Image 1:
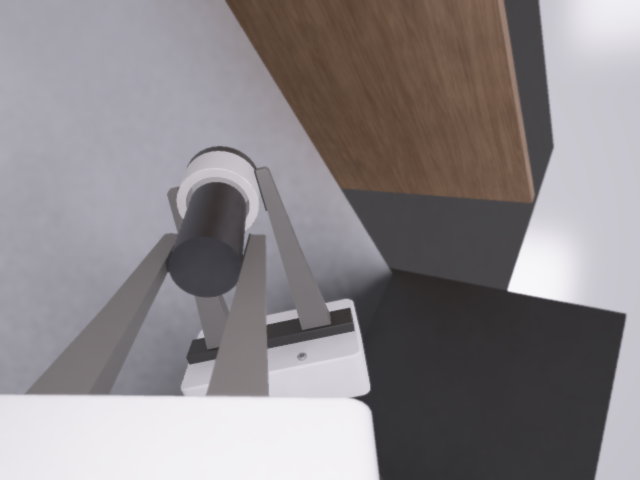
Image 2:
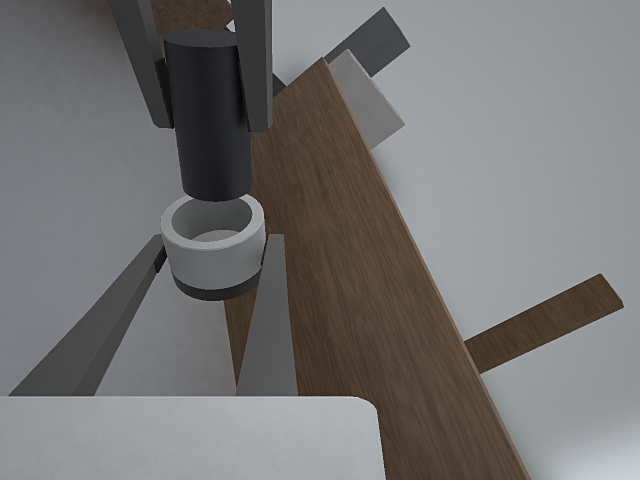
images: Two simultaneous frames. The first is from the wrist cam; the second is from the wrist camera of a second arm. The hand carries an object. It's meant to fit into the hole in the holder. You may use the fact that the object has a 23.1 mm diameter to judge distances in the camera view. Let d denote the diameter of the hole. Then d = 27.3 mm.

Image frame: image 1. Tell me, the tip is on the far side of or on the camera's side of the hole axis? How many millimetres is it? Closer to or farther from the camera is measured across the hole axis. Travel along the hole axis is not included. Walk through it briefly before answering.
Image 1: tip at [218, 208], hole at [218, 205]
Image 2: tip at [218, 184], hole at [212, 216]
Let g be the gap along the axis, d the offset away from image 1's camera, and s the offset to the right in image 1
s ≈ 0.3 mm
In image 1 it looks 1.1 mm out along the axis: 0.51 g + 0.86 d = 1.1
In image 2 it looks 10.3 mm out along the axis: 0.81 g - 0.41 d - 0.42 s = 10.3
Solving: g = 10.4 mm, d = -4.9 mm
Final answer: camera's side, 4.9 mm
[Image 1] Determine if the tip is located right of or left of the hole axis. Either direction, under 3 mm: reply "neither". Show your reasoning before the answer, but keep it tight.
Tip at [218, 208], hole at [218, 205]
Gap along the axis ≈ 10.4 mm
Pushed straight in, it lands at [220, 195]
Its miss has a component of 0.7 px right
Scale that way ≈ 2.37 px/mm
Offset = 0.7 / 2.37 = 0.3 mm
Final answer: neither
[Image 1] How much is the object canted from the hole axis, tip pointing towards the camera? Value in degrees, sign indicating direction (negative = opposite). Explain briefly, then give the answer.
If it were straight, the object would be seen about 31° from end-on
It's seen about 26° from end-on
Its back end leans 31 - 26 = 5° towards the camera, so its tip points away from the camera
Final answer: -5
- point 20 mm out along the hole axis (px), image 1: [212, 230]
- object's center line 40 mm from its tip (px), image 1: [207, 258]
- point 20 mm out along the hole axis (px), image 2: [203, 165]
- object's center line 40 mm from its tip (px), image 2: [208, 59]
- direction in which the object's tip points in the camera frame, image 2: [-0.06, 0.82, 0.57]
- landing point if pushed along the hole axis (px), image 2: [222, 209]
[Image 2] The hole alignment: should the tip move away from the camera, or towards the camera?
towards
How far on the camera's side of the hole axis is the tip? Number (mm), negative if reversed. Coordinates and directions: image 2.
-3.3
